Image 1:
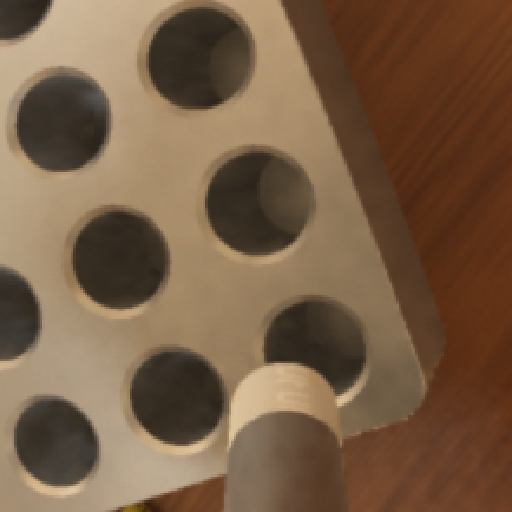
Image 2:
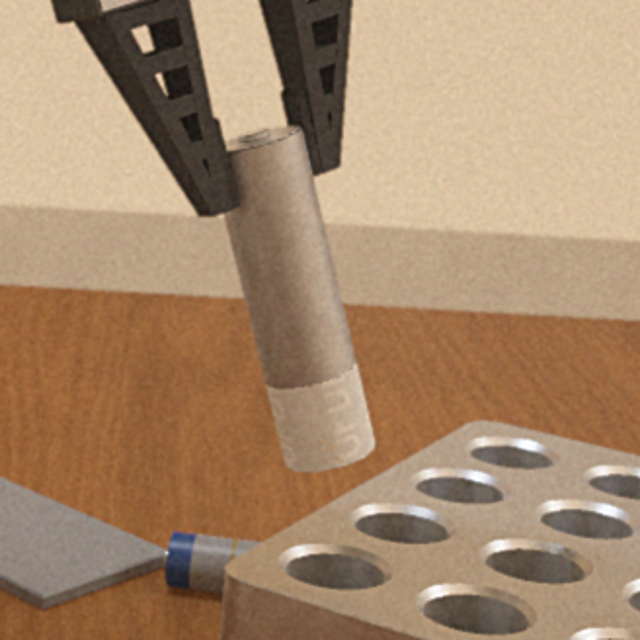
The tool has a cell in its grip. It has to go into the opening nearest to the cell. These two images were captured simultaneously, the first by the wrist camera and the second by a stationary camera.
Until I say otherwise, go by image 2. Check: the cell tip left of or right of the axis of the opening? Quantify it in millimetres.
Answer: 3.2 mm left
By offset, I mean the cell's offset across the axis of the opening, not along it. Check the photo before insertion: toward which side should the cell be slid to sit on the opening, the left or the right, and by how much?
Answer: The right, 3.2 mm
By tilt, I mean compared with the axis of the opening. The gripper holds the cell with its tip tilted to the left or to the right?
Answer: The tip is tilted to the right.
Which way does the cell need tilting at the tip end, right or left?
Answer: Left
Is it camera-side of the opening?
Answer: No.
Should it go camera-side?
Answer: Yes.
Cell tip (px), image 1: [284, 409]
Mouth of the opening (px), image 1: [312, 353]
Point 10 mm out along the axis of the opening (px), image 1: [300, 365]
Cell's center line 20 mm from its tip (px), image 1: [285, 468]
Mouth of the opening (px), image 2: [335, 566]
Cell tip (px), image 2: [330, 455]
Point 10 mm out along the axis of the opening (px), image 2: [340, 520]
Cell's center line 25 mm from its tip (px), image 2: [302, 337]
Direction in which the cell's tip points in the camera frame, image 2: [0.25, 0.92, 0.29]
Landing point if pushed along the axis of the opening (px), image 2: [320, 557]
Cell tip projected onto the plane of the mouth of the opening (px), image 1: [311, 378]
